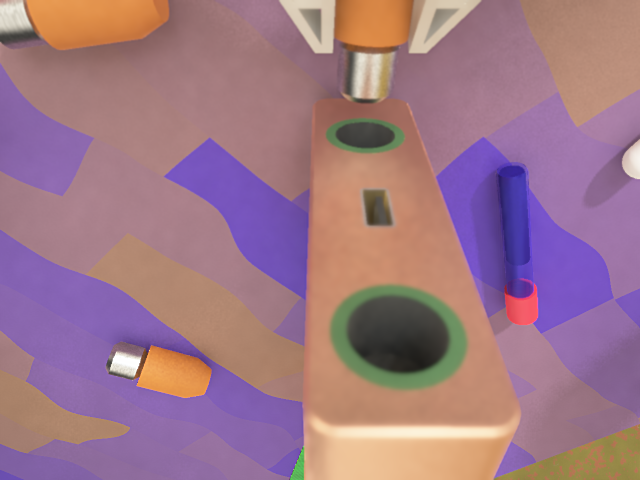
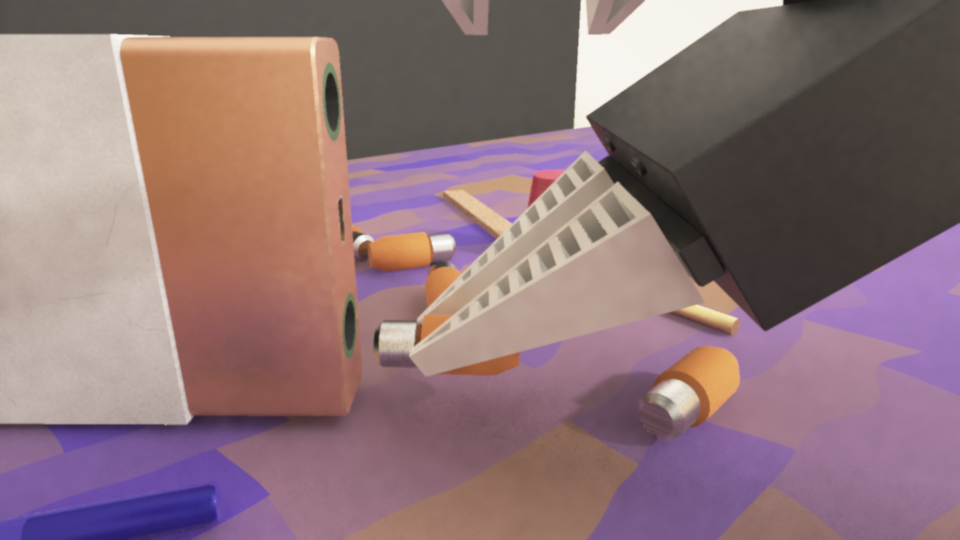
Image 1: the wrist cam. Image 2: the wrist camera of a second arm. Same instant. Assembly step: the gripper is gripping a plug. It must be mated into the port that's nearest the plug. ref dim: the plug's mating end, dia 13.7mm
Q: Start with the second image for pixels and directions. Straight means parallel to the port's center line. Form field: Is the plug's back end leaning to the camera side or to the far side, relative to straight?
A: The back end leans 2° to the camera side.
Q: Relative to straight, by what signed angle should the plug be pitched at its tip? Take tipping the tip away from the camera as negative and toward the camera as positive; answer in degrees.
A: +2°
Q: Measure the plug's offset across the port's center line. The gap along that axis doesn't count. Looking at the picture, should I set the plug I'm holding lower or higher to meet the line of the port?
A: higher
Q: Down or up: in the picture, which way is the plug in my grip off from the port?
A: down
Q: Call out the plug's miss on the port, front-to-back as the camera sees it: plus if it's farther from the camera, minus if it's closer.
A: +2.9 mm
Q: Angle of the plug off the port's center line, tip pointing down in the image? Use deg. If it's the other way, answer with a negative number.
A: -1
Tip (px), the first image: [363, 95]
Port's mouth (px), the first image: [365, 134]
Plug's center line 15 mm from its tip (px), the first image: [370, 30]
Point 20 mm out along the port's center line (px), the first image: [370, 49]
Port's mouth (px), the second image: [349, 325]
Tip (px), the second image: [376, 343]
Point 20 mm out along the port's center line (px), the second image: [419, 325]
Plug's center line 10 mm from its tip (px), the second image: [410, 343]
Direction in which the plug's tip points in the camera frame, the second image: [-1.00, -0.01, 0.05]
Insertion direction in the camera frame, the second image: [-1.00, 0.00, 0.01]
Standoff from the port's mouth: 7.4 mm
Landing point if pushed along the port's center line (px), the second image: [351, 343]
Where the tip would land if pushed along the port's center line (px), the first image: [362, 124]
